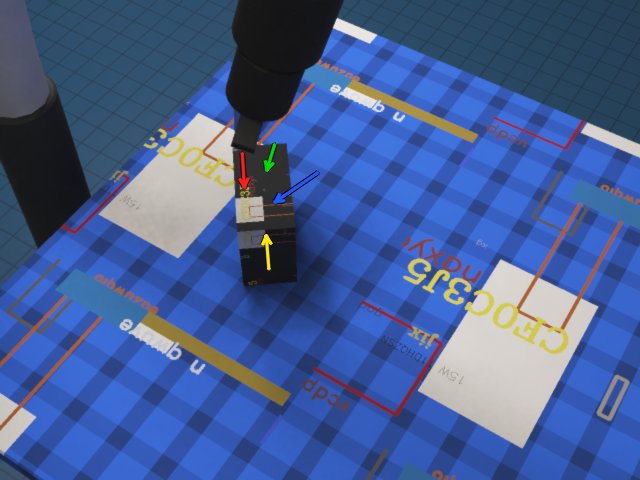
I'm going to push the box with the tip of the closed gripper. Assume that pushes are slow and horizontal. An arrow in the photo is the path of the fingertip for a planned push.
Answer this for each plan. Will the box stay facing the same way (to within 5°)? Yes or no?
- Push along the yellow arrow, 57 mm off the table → Yes
